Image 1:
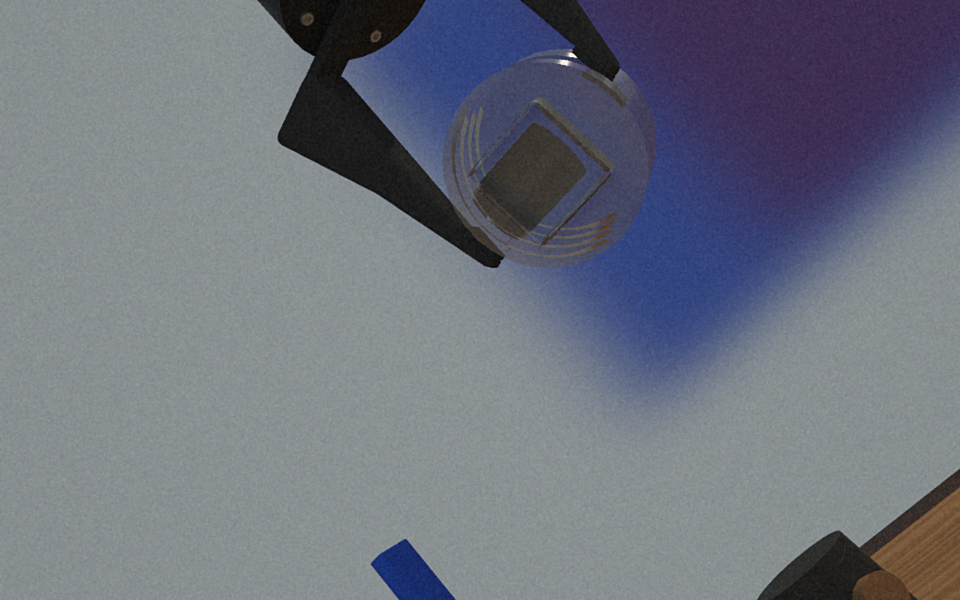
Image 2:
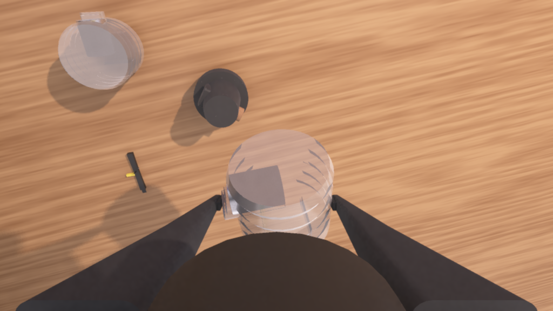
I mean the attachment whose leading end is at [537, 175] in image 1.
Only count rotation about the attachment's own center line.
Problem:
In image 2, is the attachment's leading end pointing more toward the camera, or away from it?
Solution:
Away

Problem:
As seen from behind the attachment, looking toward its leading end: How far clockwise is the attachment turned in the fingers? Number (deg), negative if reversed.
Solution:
-11
